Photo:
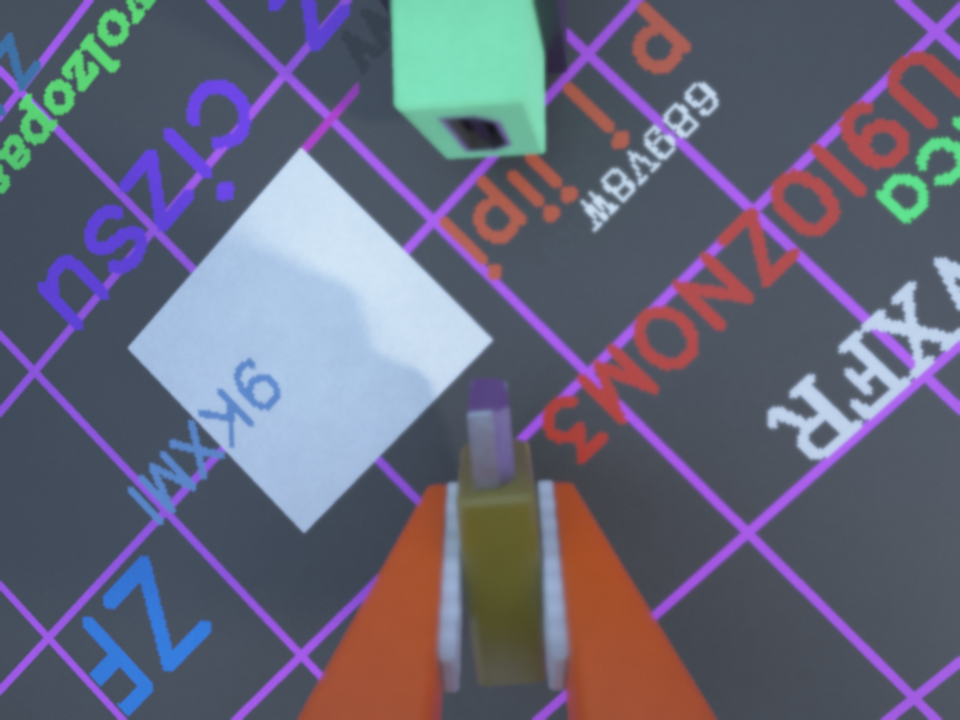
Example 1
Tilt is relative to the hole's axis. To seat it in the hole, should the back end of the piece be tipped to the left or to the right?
left

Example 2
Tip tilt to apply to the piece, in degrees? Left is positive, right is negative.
-3.9°

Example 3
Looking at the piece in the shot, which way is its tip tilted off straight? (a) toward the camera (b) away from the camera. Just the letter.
a

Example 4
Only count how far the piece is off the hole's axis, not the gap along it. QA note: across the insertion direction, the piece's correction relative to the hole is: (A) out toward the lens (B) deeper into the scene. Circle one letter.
B

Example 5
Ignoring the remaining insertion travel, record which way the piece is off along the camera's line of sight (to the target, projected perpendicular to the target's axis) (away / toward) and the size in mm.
Toward, 0.8 mm

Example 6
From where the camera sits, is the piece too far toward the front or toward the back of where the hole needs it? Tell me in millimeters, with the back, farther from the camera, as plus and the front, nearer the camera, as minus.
-0.8 mm
